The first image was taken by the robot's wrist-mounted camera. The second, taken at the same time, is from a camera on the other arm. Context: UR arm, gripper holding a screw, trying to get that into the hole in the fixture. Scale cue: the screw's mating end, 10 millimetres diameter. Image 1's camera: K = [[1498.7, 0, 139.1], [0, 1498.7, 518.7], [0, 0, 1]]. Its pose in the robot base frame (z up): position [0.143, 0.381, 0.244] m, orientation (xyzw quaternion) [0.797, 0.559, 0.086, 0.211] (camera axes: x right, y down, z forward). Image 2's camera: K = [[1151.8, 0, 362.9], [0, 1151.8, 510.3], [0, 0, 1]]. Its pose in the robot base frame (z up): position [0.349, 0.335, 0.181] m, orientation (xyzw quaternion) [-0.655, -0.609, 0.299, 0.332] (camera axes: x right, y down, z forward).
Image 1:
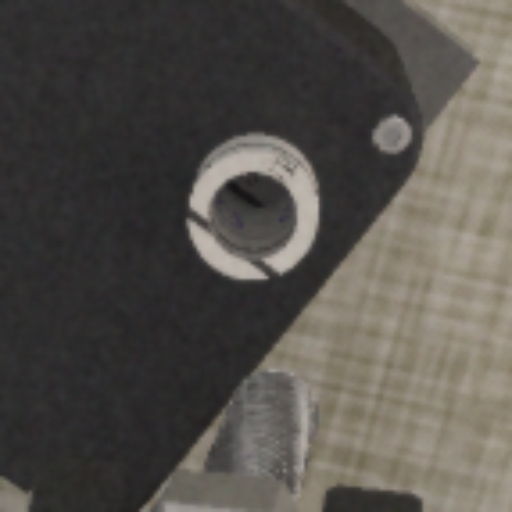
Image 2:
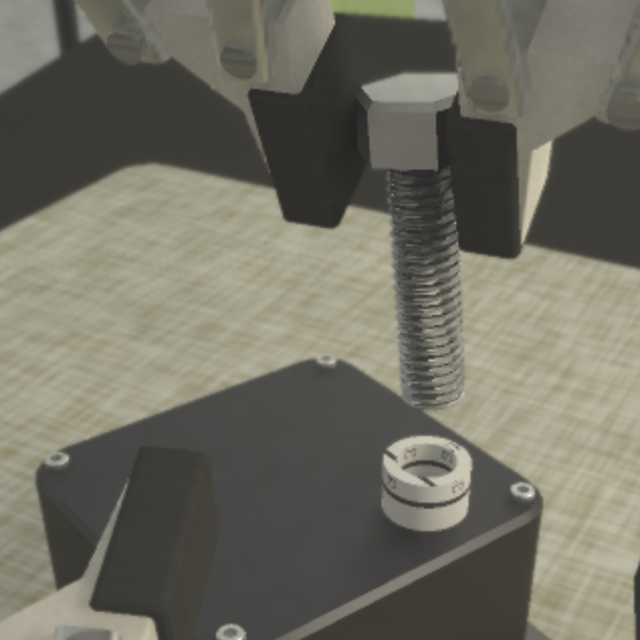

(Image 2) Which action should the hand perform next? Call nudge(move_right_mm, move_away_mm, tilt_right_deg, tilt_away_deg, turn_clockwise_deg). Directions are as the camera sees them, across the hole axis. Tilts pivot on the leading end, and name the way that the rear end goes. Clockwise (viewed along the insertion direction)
nudge(-0.3, 15.9, 5, -2, 0)
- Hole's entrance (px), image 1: (252, 216)
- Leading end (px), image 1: (275, 409)
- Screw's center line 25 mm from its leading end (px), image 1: (245, 499)
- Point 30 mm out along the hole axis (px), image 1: (243, 291)
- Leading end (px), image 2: (432, 396)
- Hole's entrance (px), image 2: (427, 460)
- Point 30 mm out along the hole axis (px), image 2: (435, 305)
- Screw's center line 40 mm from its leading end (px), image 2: (419, 131)
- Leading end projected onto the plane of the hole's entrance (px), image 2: (426, 515)
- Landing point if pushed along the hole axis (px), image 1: (278, 341)
